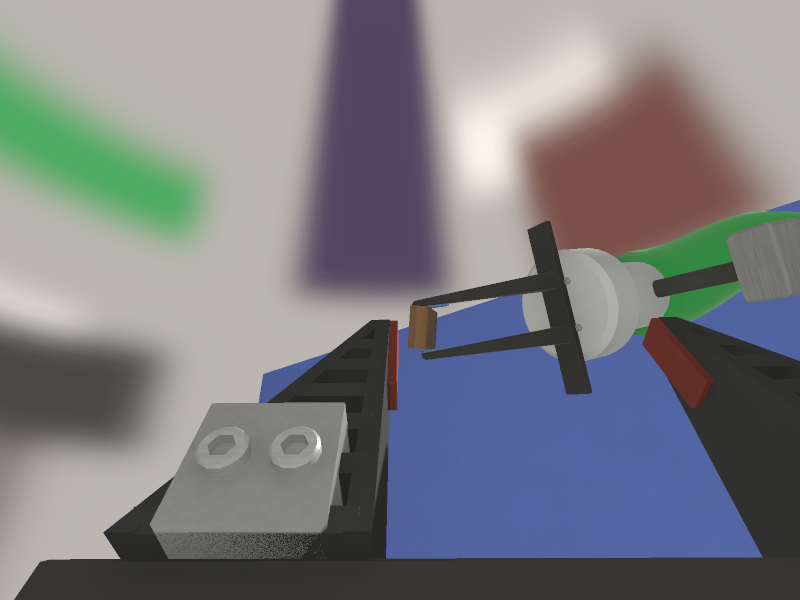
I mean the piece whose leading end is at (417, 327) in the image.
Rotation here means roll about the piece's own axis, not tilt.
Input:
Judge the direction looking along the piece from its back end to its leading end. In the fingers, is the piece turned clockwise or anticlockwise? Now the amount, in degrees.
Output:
anticlockwise, 15°
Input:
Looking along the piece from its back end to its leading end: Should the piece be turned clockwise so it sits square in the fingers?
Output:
yes
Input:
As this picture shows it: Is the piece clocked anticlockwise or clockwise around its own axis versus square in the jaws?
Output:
clockwise
